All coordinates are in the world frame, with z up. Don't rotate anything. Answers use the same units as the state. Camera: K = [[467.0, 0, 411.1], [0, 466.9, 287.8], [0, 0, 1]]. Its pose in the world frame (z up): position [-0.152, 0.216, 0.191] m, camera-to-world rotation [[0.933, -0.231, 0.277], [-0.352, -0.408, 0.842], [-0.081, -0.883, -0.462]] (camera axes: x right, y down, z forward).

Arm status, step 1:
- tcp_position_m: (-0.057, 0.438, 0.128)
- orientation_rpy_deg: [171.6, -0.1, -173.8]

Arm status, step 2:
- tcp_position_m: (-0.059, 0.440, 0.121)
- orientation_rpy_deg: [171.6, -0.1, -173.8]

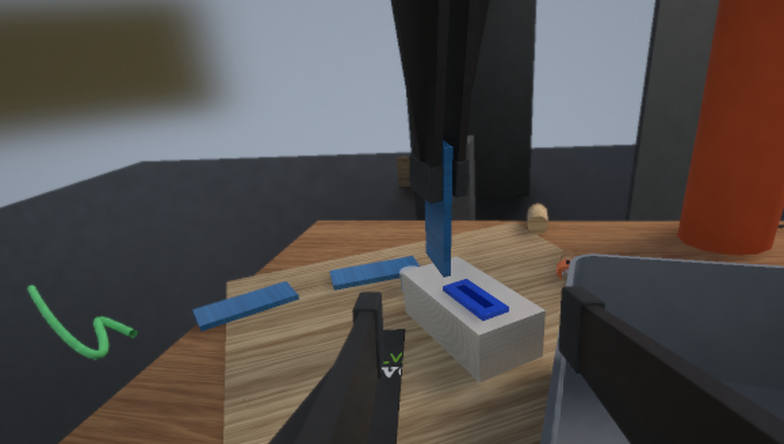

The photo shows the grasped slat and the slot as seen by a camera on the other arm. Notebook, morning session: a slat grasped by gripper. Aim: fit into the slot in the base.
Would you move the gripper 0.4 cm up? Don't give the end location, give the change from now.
(0.000, 0.000, 0.004)

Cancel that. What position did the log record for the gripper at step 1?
(-0.057, 0.438, 0.128)
